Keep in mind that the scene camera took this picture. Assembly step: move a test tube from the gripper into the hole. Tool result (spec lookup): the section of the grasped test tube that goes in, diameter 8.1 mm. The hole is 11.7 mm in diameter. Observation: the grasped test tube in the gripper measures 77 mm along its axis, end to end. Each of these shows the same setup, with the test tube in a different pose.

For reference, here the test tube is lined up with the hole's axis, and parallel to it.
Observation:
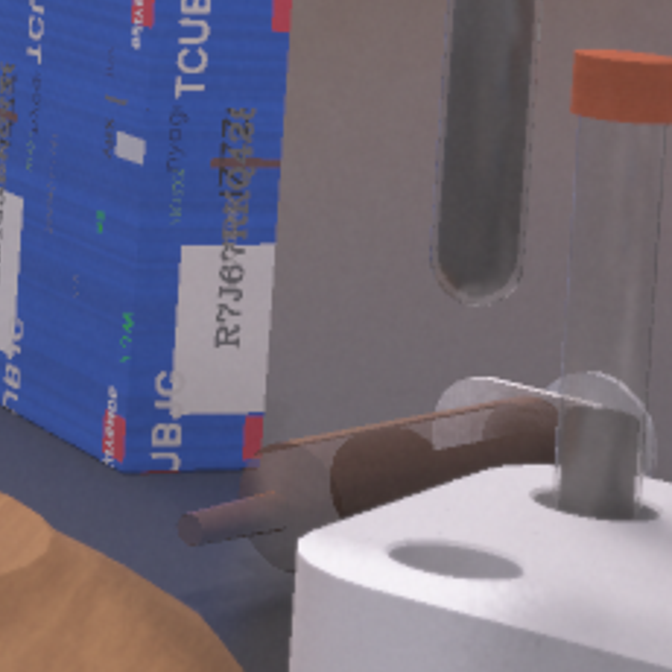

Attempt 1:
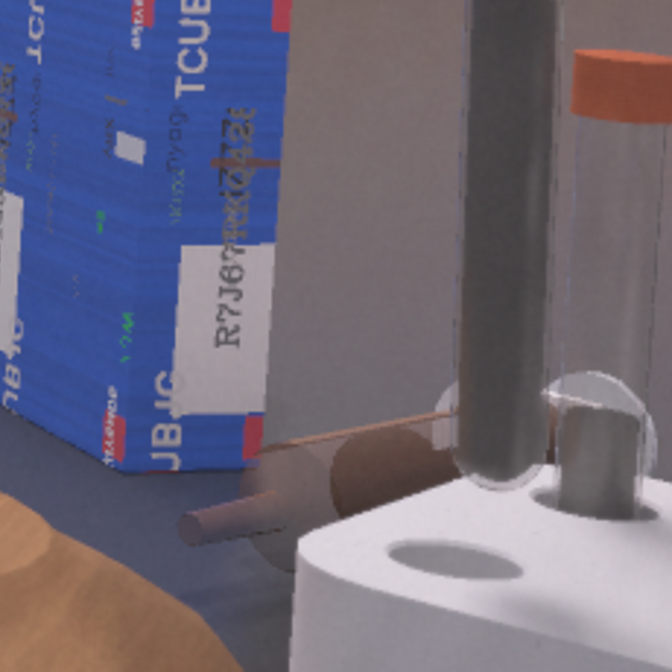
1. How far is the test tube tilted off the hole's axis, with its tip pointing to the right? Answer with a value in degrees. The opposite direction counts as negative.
1.7

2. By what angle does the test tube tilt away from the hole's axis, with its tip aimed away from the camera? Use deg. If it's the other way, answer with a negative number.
7.9
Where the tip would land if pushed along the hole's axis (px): (489, 582)

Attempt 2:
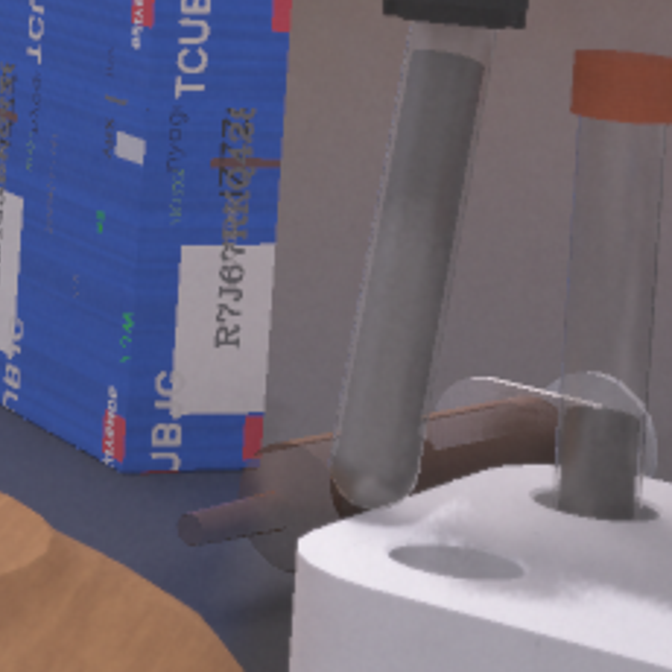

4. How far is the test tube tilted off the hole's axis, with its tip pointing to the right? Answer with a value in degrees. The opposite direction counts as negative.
-6.2

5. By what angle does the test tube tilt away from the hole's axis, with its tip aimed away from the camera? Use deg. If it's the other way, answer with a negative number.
-18.4
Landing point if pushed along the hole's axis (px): (364, 520)

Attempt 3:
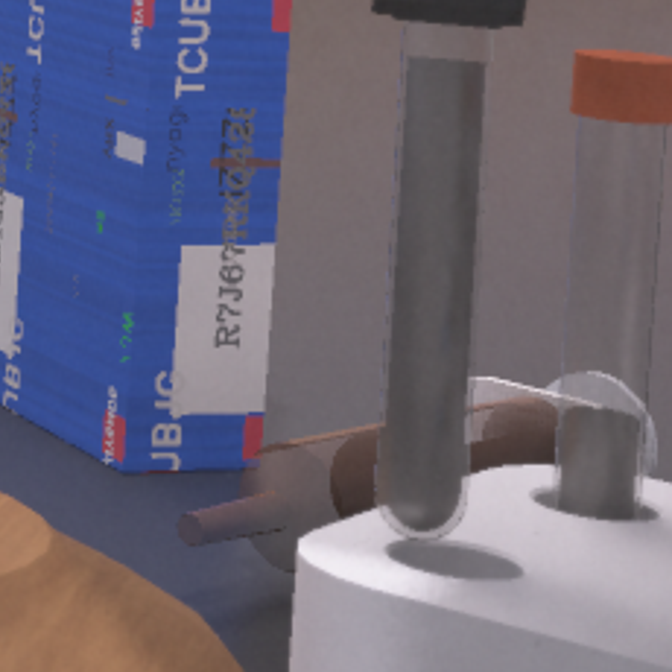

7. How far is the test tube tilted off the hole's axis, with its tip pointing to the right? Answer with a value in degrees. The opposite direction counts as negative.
0.6

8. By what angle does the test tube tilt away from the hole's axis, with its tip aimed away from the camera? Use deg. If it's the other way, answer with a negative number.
-5.5
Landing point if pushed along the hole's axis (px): (417, 546)

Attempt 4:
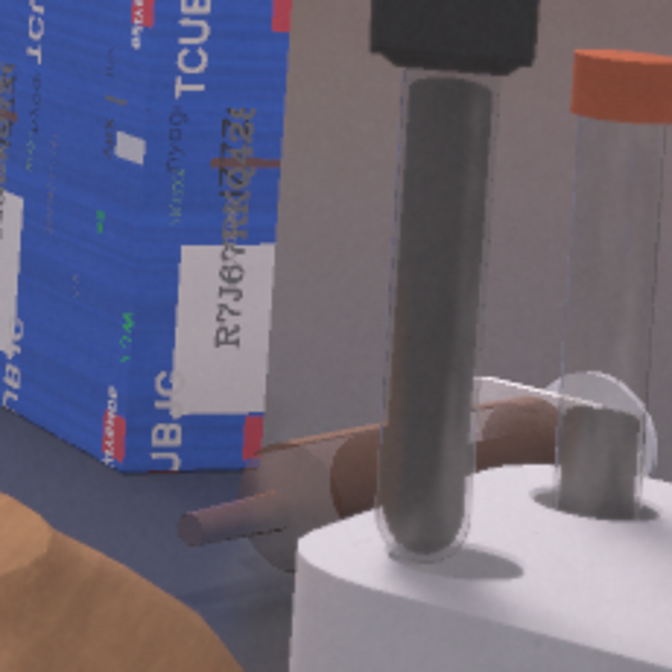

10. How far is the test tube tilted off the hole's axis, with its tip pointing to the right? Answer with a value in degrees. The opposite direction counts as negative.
0.1

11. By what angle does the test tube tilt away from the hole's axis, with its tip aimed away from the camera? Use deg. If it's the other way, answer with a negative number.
11.5
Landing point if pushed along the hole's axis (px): (419, 564)

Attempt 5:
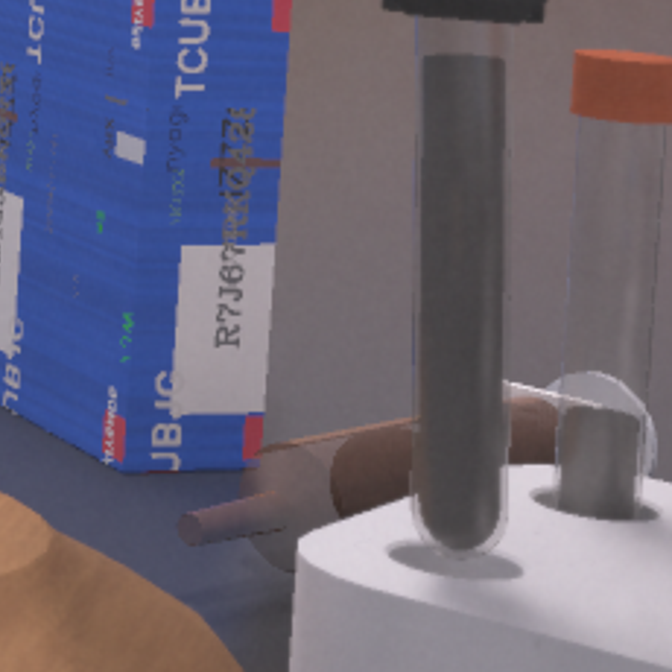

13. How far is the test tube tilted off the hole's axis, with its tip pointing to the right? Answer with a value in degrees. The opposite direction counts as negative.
3.2

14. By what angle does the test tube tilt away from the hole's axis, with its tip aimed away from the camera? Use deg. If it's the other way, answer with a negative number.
1.7
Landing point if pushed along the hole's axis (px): (457, 583)
